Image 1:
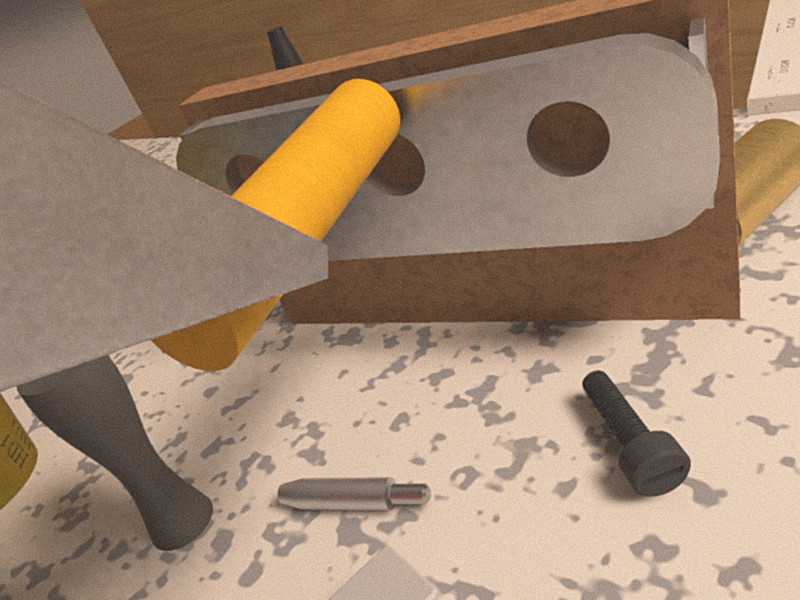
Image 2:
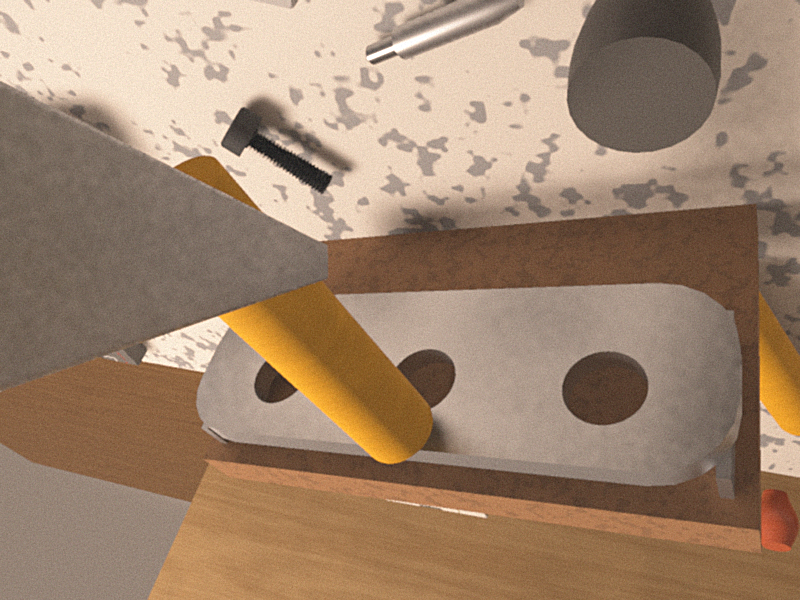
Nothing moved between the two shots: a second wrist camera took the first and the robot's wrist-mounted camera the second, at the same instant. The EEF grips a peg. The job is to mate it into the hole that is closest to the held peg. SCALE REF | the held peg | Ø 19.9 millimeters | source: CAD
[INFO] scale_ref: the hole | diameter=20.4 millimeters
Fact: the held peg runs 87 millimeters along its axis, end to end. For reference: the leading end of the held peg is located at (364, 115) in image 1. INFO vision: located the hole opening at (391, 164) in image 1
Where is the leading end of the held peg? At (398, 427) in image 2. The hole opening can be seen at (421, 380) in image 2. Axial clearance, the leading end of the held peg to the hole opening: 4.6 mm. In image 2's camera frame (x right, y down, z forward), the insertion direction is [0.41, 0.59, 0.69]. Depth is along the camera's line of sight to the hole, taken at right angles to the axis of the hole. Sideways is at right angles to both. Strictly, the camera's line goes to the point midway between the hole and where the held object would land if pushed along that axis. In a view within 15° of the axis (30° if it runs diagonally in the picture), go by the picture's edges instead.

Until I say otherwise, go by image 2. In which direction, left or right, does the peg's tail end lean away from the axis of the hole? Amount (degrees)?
1 degree left
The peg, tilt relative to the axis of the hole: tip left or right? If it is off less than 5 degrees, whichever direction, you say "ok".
ok
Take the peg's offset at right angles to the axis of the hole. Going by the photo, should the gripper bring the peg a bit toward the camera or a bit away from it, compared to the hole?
A bit away from the camera, 11 mm.
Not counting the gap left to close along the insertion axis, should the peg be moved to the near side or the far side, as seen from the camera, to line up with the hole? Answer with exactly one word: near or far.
far
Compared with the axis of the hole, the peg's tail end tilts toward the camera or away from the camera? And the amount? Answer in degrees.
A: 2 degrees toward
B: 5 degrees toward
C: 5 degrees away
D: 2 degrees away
D
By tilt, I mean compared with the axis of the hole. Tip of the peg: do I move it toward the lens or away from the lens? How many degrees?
Away from the lens, 2°
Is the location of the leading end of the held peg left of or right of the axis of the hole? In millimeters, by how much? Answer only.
13 mm left
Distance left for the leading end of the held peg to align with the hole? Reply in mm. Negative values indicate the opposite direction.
-13
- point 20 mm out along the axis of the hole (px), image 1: (363, 201)
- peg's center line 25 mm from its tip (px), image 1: (327, 160)
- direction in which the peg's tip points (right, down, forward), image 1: [0.31, -0.62, 0.72]
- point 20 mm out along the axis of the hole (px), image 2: (391, 340)
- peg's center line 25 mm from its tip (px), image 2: (350, 378)
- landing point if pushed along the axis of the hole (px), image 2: (405, 435)
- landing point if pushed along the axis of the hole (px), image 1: (371, 108)
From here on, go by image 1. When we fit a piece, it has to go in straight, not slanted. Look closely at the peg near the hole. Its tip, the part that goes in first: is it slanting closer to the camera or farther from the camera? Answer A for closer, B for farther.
B
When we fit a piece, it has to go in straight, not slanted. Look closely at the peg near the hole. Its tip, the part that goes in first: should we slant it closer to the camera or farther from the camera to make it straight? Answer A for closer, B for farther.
A
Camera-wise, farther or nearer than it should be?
Nearer
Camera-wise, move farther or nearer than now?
Farther
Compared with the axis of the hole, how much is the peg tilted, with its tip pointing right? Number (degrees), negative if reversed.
-1
